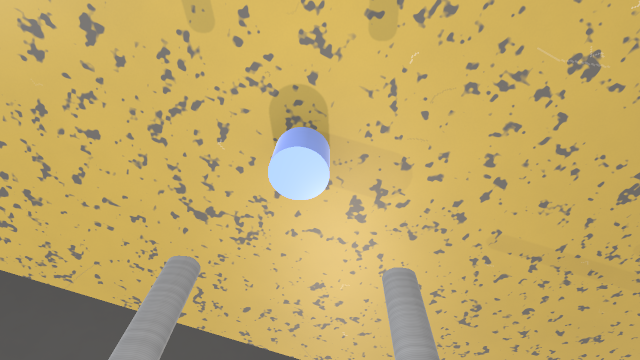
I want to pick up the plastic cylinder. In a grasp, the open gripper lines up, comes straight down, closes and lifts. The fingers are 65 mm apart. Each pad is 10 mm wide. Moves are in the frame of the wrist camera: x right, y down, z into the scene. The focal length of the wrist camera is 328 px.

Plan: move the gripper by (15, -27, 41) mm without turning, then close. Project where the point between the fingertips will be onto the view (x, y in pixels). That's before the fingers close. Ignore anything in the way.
(330, 191)

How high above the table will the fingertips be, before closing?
27 mm

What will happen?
The fingers miss it, and close on air.
